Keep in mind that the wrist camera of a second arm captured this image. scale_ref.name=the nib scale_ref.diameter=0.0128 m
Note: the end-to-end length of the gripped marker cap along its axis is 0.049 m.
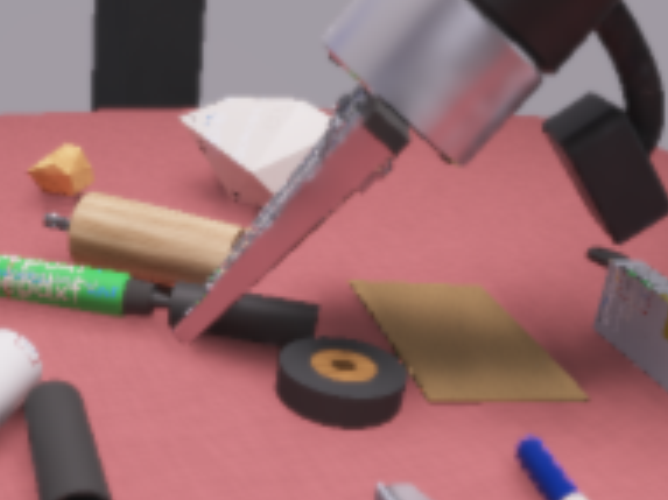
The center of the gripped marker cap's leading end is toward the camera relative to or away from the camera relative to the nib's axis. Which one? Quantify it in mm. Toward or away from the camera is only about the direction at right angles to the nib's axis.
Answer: Hard to tell from this view: somewhere between 17.0 mm toward and 9.0 mm away. A closer look or another angle would help.
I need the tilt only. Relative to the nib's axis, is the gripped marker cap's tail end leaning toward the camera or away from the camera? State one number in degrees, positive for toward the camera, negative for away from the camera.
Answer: 0
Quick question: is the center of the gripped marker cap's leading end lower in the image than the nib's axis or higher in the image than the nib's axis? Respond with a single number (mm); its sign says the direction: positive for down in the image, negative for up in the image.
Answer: 0.3
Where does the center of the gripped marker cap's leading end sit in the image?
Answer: (173, 304)
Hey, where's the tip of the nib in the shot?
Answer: (170, 303)
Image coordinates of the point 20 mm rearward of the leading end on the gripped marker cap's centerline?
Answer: (231, 313)
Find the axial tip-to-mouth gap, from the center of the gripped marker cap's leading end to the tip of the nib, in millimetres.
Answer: 1.3
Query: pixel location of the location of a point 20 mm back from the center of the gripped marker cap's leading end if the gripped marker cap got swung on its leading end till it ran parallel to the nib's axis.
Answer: (231, 313)
